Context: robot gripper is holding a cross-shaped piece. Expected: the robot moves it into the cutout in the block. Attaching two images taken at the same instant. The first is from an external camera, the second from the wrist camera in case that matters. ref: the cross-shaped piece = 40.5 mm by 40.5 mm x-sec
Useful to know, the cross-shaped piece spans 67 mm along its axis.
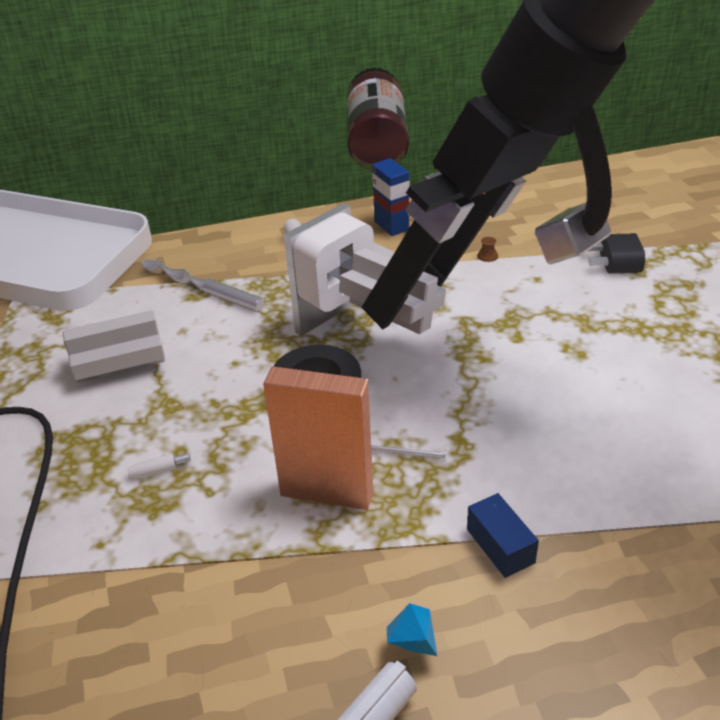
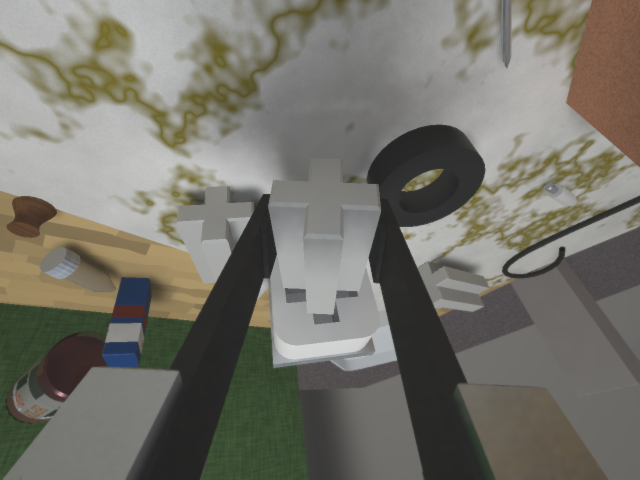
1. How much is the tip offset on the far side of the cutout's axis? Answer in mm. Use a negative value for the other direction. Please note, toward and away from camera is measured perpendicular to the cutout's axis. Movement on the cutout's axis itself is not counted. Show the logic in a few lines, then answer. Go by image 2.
Image 2: tip at (321, 279), cutout at (321, 288)
Image 1: tip at (356, 274), cutout at (347, 269)
Let g be the gap along the axis, d the offset away from image 2's camera, and s the offset to the right in image 2
s ≈ -1.0 mm
In image 2 it looks 4.9 mm out along the axis: 0.47 g + 0.88 d + 0.01 s = 4.9
In image 1 it looks 7.5 mm out along the axis: 0.79 g + 0.25 d - 0.57 s = 7.5
Solving: g = 8.4 mm, d = 1.1 mm
So: 1.1
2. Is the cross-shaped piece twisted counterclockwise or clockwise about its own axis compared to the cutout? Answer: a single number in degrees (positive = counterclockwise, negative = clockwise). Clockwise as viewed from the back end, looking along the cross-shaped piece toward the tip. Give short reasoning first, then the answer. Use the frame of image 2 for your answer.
Across its tip, its midline runs from (286, 278) to (356, 281)
Matched to the cutout, that would run from (286, 284) to (355, 275)
So it's rolled about 11° clockwise
So: -11
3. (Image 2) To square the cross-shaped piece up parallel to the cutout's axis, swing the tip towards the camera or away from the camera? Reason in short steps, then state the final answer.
If it were straight, the cross-shaped piece would be seen about 30° from end-on
It's seen about 28° from end-on
Its back end leans 30 - 28 = 2° towards the camera, so its tip points away from the camera
So: Towards
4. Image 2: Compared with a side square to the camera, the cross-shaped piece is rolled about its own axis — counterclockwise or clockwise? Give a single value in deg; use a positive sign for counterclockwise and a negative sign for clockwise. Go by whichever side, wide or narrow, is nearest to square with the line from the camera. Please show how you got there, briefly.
Across its tip, its midline runs from (286, 278) to (356, 281)
Square to the camera, that would run from (286, 278) to (356, 281)
So it's rolled about 0°
So: 0
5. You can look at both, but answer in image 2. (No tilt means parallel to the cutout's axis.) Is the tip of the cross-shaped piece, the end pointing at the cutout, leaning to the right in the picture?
Yes
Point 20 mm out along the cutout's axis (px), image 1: (366, 279)
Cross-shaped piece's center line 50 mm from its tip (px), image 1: (409, 298)
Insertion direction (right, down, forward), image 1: [-0.69, -0.44, 0.57]
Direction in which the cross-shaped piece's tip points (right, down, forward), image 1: [-0.76, -0.39, 0.51]
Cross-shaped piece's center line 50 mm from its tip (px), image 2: (324, 222)
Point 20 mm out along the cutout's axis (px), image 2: (325, 270)
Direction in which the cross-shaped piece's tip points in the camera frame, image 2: [-0.02, 0.58, 0.81]
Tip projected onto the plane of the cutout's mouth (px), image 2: (319, 286)
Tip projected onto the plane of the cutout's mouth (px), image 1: (348, 270)
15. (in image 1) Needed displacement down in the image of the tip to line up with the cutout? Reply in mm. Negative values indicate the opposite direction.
-0.4
